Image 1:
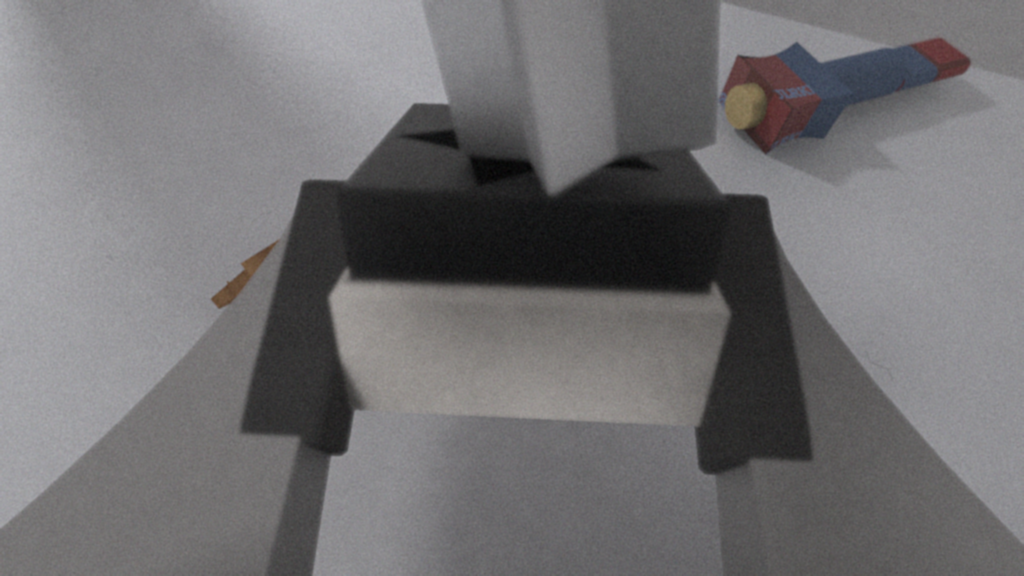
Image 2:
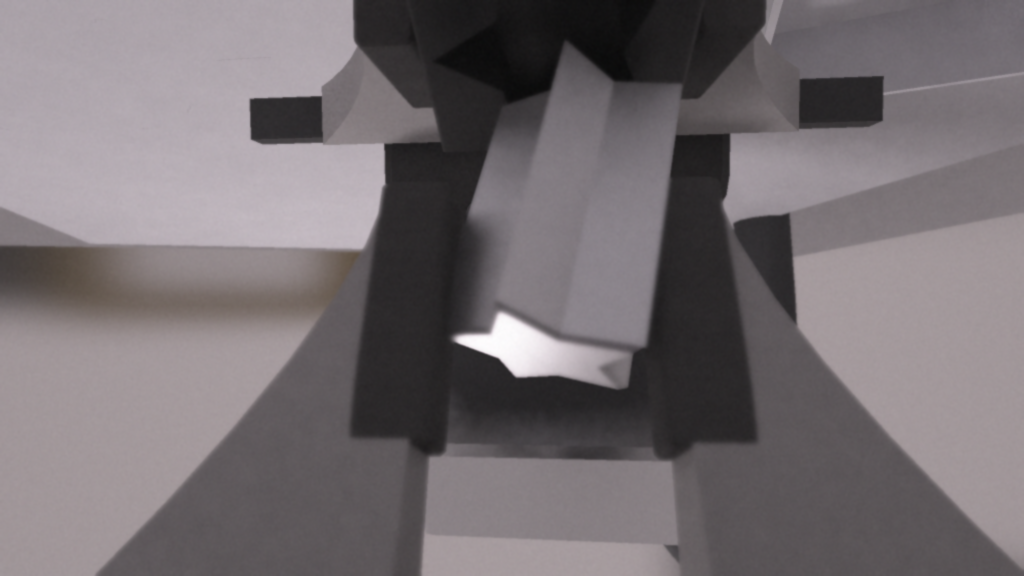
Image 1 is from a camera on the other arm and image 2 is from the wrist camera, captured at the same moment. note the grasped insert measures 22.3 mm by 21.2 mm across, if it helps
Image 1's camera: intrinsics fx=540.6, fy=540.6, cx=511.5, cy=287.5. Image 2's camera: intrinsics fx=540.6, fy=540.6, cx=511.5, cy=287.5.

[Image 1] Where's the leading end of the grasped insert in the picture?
[587, 137]
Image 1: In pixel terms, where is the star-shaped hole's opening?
[534, 140]
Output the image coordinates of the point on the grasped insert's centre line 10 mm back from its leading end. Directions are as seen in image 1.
[574, 19]
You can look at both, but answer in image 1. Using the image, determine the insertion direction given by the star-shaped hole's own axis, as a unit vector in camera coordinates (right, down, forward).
[-0.02, 0.85, 0.52]
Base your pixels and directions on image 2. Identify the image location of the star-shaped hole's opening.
[554, 56]
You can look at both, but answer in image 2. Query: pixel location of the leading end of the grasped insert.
[593, 114]
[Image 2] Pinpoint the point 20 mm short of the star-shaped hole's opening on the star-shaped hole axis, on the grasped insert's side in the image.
[556, 186]
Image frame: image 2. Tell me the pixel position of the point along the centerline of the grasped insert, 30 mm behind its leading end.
[544, 335]
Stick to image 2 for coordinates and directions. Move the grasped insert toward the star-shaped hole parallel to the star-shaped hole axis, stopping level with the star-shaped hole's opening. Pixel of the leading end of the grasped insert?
[593, 101]
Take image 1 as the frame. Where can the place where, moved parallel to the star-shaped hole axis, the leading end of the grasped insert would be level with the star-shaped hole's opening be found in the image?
[585, 162]
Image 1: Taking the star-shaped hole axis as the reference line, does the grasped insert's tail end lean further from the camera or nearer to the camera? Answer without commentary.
Nearer
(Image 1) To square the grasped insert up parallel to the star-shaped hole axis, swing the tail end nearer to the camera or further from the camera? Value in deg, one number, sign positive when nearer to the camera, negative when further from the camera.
-6
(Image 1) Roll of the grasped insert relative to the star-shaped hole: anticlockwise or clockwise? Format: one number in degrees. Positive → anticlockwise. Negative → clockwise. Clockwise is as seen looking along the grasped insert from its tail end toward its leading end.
0
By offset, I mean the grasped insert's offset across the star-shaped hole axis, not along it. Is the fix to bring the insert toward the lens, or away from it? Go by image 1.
Away from the lens, 6.5 mm.
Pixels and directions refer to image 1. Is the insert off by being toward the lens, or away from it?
Toward the lens, 6.5 mm.
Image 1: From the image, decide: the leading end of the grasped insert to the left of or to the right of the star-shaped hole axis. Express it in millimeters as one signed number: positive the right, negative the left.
5.2
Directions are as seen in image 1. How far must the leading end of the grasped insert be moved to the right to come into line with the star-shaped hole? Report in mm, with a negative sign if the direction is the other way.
-5.2
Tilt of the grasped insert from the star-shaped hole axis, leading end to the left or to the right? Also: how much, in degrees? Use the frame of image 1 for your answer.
Right, 12°
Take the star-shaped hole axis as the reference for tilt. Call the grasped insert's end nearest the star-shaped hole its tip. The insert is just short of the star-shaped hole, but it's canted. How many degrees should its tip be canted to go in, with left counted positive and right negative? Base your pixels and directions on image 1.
+12°
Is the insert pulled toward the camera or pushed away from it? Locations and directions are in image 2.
pushed
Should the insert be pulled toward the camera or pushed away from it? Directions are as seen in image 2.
pulled
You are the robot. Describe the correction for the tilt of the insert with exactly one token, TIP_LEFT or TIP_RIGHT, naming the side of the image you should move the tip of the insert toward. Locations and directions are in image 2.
TIP_LEFT
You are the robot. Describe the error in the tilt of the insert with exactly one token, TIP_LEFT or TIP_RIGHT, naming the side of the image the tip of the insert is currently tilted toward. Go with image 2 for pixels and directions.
TIP_RIGHT
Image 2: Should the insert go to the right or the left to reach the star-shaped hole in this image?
The left
